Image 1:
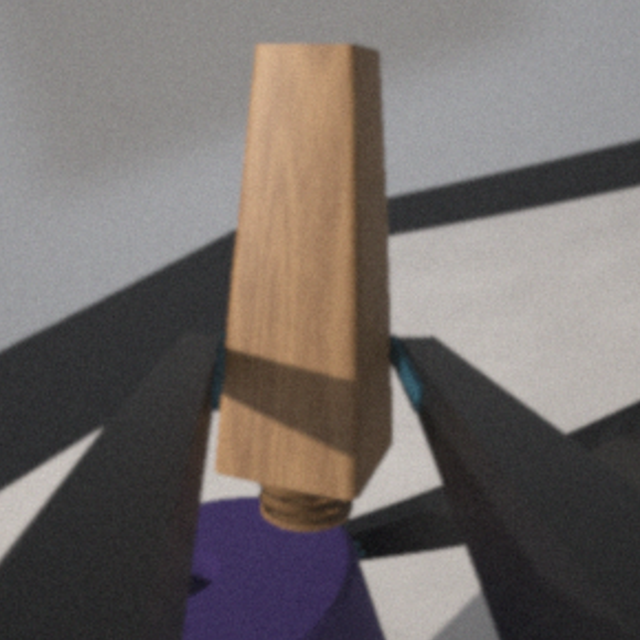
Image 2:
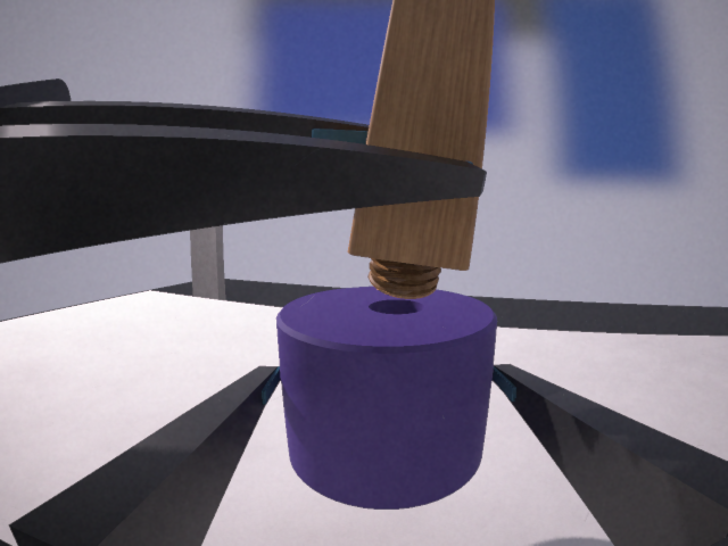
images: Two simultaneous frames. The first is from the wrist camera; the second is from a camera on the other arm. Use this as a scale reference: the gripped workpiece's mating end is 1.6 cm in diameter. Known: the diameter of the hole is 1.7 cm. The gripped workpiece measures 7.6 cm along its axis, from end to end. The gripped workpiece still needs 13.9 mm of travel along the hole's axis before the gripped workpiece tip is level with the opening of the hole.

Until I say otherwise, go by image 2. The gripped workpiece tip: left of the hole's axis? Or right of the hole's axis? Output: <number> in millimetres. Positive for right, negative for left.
1.5
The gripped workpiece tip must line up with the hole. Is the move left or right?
left
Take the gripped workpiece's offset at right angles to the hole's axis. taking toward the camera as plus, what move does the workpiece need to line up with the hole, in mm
-30.3 mm
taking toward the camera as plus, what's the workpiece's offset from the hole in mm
+30.3 mm
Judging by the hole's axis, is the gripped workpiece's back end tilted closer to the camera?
yes
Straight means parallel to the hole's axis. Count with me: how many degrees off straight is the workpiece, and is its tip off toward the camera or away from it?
16.5 degrees, away from the camera.
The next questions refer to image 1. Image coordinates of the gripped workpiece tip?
[305, 510]
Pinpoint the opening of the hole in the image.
[177, 576]
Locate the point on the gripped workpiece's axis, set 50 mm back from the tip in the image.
[315, 218]
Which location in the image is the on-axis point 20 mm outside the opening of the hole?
[141, 491]
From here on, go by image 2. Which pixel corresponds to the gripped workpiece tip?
[402, 282]
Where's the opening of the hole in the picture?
[396, 306]
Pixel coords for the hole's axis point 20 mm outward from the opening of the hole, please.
[397, 240]
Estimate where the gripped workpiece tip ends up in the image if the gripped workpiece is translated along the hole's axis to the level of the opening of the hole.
[401, 340]
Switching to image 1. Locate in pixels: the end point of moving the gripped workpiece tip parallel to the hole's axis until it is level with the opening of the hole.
[327, 571]
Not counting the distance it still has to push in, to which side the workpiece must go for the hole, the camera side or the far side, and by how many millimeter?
To the far side, 16.3 mm.
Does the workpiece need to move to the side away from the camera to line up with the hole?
Yes
